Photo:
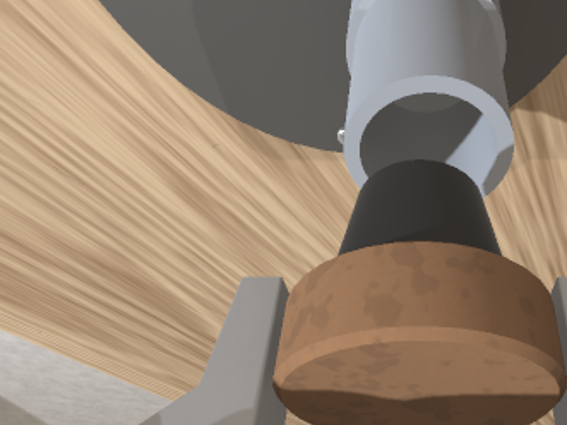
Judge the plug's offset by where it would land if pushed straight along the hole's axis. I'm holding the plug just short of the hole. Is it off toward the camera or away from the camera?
It's off toward the camera.

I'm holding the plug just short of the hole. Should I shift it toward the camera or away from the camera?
I should shift it away from the camera.

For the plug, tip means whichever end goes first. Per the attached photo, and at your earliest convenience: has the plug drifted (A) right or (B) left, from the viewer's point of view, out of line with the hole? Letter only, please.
B

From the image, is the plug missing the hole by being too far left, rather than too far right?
Yes

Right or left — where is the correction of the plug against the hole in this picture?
Right
